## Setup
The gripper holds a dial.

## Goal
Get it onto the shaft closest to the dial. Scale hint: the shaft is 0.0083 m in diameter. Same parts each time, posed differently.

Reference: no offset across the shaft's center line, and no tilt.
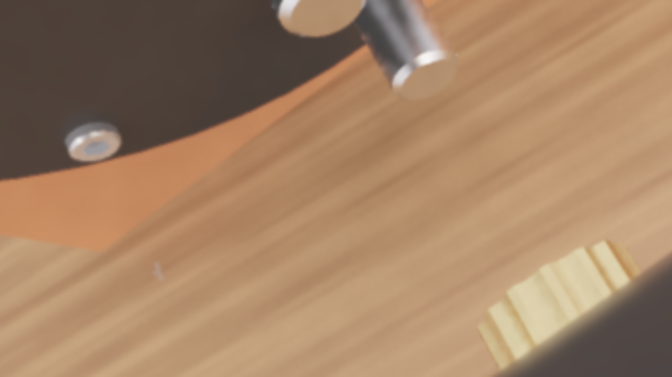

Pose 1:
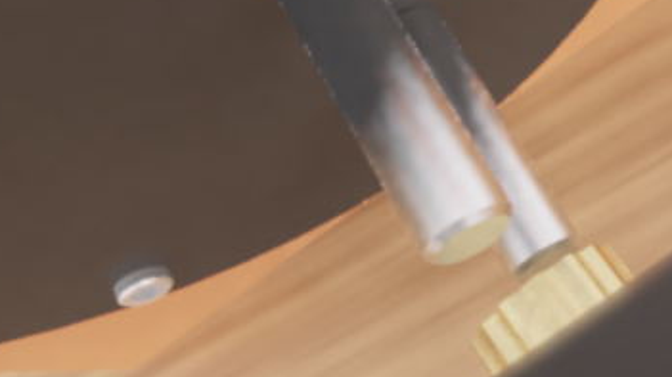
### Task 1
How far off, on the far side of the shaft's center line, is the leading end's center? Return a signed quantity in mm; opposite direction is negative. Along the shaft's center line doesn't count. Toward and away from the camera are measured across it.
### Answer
0.6

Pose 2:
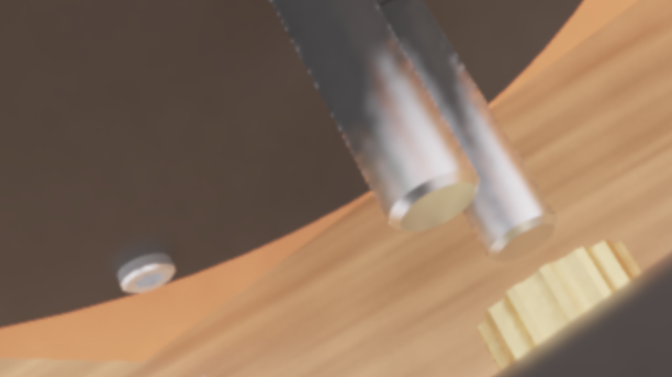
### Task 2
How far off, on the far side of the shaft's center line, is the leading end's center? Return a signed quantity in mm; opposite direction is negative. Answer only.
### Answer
0.0

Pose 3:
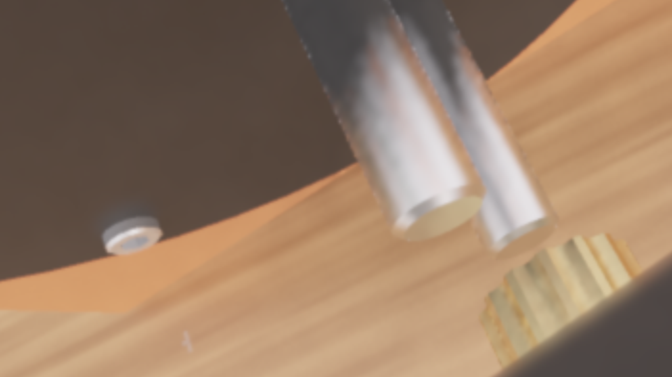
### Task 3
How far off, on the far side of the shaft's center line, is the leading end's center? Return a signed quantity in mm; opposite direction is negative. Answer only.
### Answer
3.0

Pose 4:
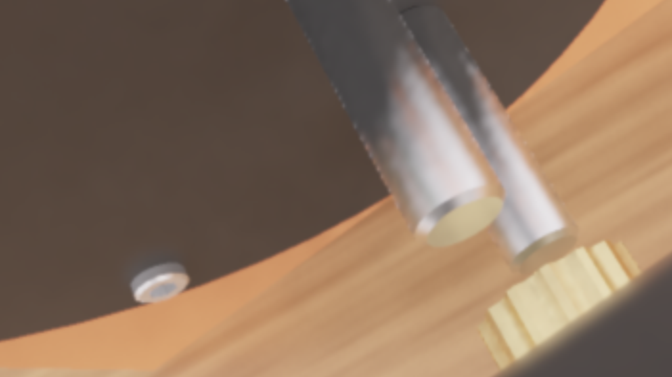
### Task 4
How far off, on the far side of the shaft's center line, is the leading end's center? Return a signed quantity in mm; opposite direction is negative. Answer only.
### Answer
0.4
